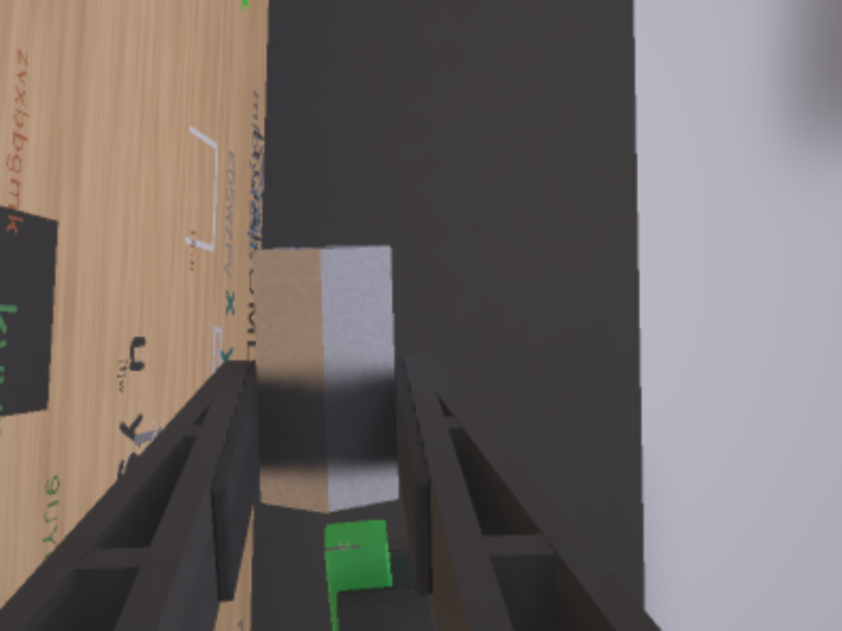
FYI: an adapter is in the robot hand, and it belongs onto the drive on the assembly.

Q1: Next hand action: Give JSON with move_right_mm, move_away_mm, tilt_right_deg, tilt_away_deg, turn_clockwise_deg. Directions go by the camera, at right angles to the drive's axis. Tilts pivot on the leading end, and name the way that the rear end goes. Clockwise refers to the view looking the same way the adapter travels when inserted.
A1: {"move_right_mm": 3.1, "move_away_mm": 3.2, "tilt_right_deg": -4, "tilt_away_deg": -5, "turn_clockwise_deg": 0}
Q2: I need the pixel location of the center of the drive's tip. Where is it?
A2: (355, 534)
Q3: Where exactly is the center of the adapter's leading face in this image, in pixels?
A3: (330, 489)
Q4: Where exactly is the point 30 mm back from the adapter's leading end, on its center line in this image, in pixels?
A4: (323, 289)
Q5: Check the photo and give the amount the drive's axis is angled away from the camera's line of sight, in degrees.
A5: 66.1 degrees
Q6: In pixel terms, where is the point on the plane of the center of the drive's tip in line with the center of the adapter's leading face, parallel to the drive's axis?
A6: (336, 545)
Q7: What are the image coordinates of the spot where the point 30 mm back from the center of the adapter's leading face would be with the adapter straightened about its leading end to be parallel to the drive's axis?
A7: (310, 292)
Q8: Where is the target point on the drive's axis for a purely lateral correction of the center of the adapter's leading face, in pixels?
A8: (350, 479)
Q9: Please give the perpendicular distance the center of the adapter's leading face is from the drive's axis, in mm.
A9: 5 mm
